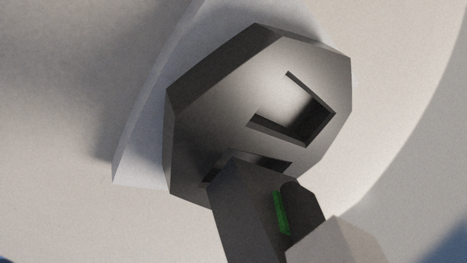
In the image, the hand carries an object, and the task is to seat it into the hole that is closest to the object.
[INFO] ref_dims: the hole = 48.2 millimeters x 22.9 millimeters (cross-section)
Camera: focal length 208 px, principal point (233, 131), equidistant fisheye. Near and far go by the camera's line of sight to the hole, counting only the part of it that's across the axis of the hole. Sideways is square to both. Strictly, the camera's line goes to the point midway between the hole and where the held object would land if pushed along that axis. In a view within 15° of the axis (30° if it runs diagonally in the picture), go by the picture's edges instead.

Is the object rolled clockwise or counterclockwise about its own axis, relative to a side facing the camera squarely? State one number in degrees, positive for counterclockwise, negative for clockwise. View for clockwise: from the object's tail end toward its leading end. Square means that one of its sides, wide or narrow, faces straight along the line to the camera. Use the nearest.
33
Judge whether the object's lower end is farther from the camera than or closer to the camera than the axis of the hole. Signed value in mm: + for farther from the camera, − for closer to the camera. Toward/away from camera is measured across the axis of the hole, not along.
0.5
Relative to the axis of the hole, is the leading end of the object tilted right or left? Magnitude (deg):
4° right
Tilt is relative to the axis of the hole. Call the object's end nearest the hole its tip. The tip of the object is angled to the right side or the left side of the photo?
It is angled to the right side.
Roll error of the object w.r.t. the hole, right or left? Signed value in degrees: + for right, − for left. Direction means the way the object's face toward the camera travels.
1
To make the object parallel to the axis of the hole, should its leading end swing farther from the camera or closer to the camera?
Closer
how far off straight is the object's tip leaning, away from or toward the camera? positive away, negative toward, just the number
+9°
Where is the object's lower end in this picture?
(255, 183)
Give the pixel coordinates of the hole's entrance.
(250, 174)
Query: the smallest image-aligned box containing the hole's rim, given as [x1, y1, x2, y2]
[202, 151, 289, 188]
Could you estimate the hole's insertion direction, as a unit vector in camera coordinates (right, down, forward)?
[-0.41, -0.63, 0.66]
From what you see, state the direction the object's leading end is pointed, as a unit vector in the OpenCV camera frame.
[-0.29, -0.57, 0.77]
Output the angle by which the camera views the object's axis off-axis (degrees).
55
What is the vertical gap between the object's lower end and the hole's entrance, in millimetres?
5.8
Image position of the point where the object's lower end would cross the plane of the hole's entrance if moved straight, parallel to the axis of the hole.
(250, 174)
